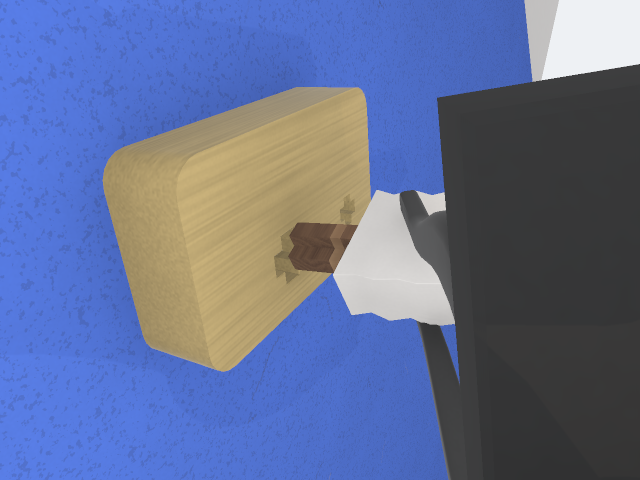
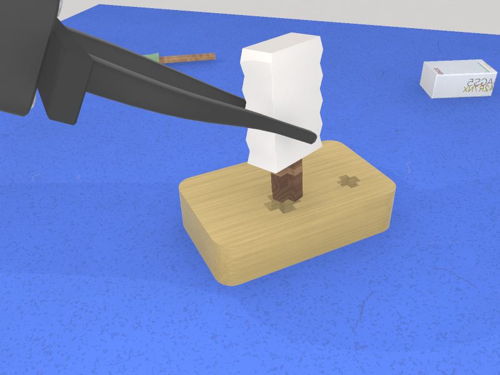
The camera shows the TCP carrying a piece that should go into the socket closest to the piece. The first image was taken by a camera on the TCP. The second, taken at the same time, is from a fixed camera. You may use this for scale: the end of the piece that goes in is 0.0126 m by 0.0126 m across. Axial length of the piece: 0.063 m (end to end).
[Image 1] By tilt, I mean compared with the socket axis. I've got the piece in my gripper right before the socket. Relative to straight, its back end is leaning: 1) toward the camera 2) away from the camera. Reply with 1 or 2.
1

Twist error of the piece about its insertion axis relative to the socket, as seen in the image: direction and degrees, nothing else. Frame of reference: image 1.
counterclockwise 21.0°

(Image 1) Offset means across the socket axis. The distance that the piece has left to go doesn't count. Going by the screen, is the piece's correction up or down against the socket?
The correction is down on the screen.

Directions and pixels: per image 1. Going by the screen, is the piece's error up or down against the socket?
The error is up on the screen.

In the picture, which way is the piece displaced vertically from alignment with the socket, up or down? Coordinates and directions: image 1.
Up

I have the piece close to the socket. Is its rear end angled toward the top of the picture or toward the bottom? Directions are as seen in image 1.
Top

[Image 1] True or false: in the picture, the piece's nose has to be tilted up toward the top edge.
True

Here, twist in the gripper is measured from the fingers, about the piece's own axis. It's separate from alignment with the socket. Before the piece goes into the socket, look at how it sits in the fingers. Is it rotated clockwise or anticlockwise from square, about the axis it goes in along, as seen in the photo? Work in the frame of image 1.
It's rotated anticlockwise from square.

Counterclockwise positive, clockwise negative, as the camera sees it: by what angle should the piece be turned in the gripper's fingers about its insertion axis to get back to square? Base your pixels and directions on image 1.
-21.0°

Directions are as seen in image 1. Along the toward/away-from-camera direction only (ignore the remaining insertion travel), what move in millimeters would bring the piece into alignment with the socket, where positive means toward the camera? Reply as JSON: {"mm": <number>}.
{"mm": 2.1}
